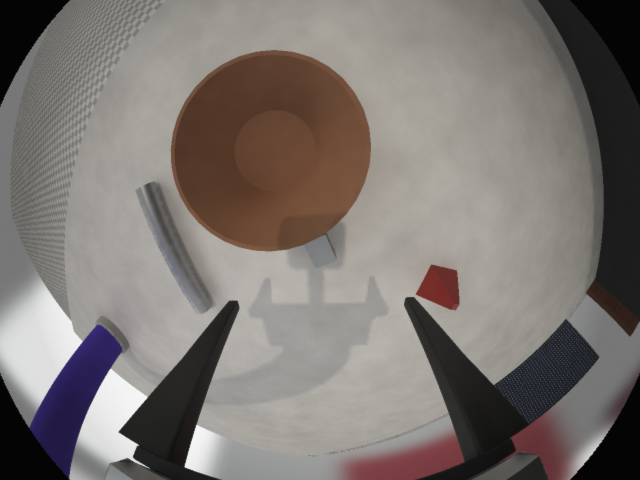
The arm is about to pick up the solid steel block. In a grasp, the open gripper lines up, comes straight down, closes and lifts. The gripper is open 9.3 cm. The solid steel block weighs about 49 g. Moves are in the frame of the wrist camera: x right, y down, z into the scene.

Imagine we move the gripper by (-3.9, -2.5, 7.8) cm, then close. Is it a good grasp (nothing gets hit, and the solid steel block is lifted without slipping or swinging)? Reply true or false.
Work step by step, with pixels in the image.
Open fingertips: (229, 252) and (329, 250)
Their height above the table: 0.4 cm
Way in: a finger hits the solid steel block at (329, 257).
Answer: false
